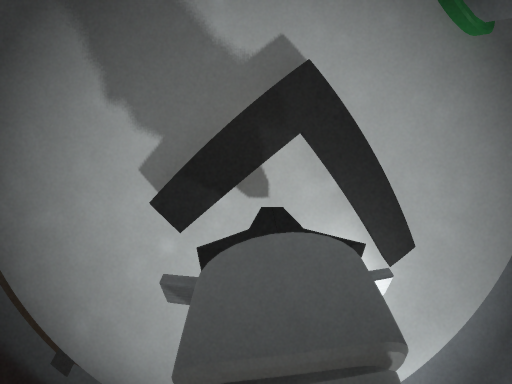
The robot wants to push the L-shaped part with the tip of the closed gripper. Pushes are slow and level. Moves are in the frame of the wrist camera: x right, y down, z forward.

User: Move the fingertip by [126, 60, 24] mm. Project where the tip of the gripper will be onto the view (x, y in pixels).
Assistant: [402, 270]

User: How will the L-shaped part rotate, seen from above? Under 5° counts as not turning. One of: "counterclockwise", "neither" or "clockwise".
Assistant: neither

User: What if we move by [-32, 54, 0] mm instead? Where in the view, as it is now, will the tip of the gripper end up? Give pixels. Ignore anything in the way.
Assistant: [222, 292]

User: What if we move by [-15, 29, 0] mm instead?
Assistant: [247, 257]

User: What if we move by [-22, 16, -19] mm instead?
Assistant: [233, 246]

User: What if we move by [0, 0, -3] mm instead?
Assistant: [272, 213]
